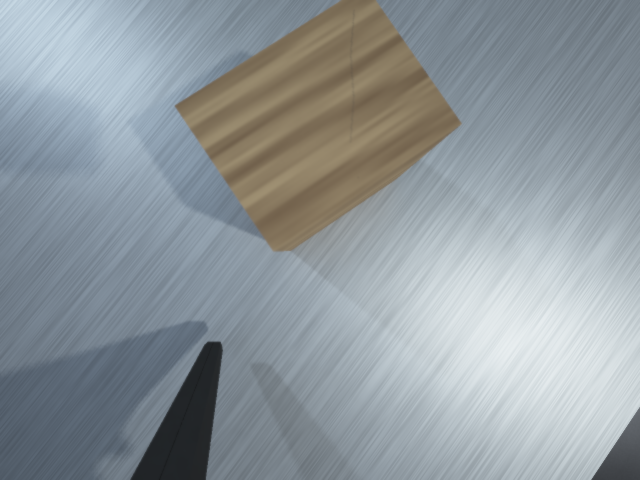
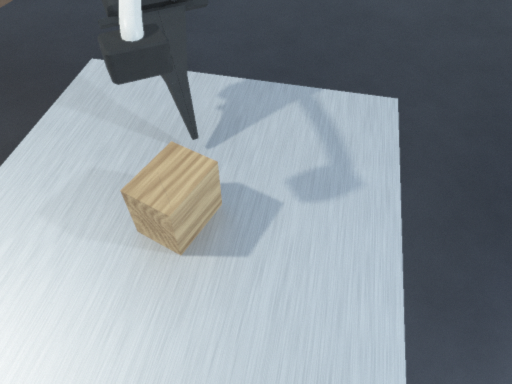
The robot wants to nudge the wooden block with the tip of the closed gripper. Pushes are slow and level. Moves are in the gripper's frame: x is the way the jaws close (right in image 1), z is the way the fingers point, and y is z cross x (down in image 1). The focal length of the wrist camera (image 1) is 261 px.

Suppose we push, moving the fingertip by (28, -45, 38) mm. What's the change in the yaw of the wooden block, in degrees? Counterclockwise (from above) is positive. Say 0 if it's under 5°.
0

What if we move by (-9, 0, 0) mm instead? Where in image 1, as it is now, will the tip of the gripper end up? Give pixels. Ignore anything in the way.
(192, 343)

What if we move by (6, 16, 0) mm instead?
(235, 362)
